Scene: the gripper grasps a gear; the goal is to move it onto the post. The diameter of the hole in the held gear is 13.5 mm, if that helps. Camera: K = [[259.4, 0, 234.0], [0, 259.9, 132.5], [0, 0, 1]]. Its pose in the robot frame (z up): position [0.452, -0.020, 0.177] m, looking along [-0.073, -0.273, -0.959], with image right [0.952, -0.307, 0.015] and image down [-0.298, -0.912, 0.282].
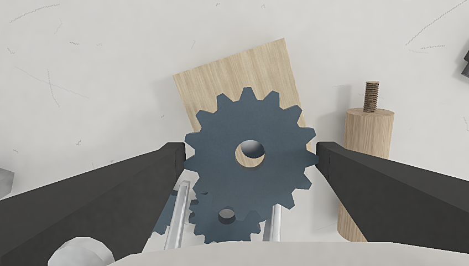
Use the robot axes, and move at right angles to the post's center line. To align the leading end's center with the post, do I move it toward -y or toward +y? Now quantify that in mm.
0 mm

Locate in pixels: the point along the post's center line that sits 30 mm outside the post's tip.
(261, 172)

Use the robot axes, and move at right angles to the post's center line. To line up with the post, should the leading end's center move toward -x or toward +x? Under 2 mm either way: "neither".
+x

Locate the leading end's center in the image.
(249, 152)

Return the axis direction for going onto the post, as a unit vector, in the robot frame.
[0.00, 0.00, -1.00]

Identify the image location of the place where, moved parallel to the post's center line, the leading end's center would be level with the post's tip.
(248, 148)

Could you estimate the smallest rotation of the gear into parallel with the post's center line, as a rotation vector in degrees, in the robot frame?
[12, -1, 0]

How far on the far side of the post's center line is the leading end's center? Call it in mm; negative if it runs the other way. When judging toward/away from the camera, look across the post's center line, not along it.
1

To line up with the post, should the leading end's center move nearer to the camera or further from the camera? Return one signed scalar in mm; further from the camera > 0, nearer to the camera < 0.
-1

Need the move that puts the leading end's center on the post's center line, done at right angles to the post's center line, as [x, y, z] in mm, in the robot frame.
[2.8, 0.4, 0.0]

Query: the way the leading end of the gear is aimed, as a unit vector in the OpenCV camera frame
[0.03, -0.09, 1.00]

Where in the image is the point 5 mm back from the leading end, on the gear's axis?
(250, 154)

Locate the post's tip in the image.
(254, 145)

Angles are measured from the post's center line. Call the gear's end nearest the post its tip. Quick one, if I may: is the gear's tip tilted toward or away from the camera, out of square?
Away

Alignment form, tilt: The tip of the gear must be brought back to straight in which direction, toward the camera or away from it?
The tip must be brought back 11.7° toward the camera.
